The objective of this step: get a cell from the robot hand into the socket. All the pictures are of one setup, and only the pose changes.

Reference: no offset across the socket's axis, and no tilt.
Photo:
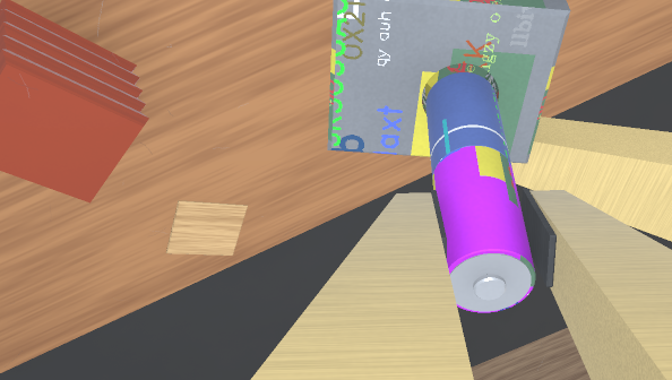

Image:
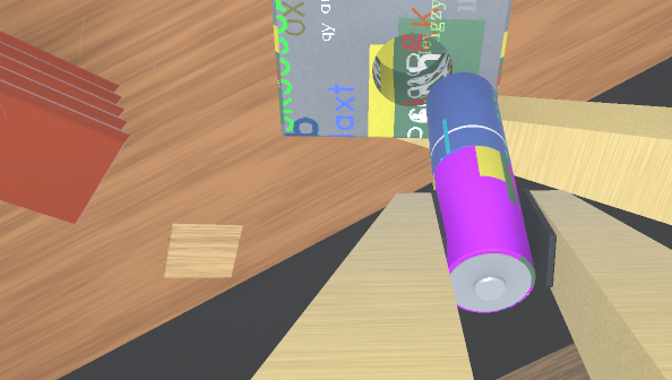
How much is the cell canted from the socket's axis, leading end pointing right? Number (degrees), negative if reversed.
+1.1
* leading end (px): (461, 102)

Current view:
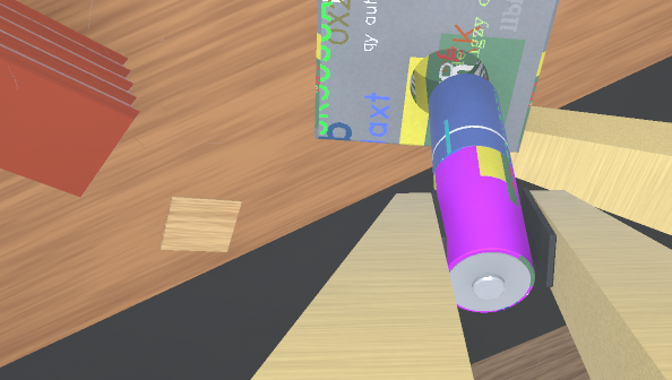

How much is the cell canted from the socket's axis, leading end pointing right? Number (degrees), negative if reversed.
+0.6
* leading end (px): (463, 103)

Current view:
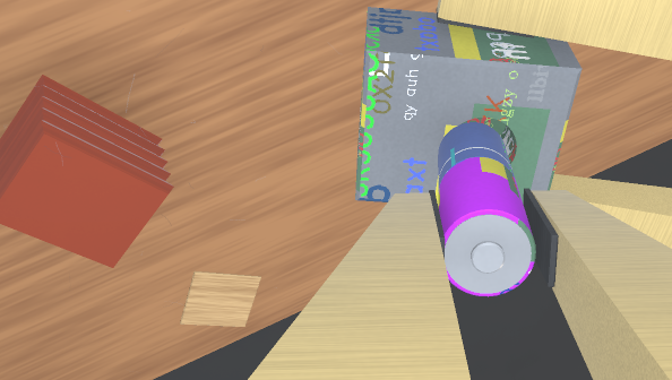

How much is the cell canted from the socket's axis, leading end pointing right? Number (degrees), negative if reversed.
+0.6
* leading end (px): (471, 154)

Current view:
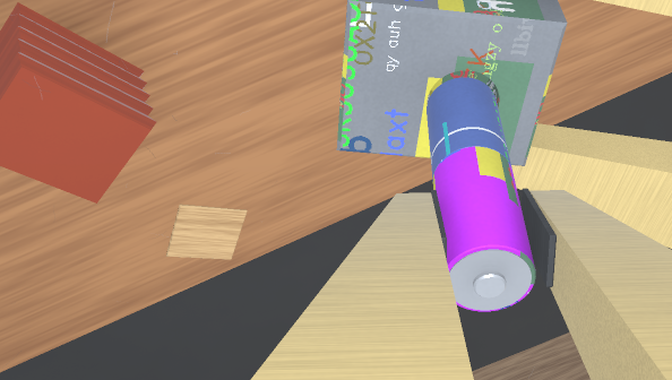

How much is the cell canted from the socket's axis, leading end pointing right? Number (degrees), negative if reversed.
0.0
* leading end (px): (461, 107)

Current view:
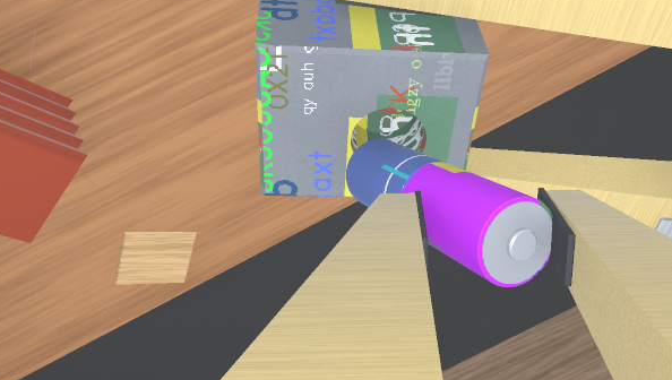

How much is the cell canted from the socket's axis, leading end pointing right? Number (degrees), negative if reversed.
-23.7
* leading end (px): (376, 172)

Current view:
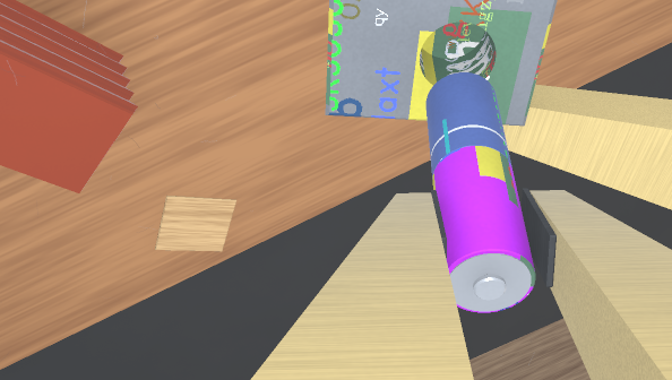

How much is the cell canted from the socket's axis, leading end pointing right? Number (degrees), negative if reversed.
+1.9
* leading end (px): (461, 102)

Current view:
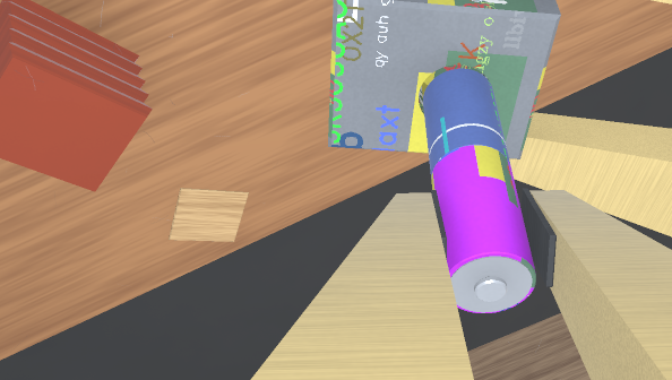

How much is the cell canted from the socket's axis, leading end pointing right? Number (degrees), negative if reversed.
-0.9
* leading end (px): (458, 98)
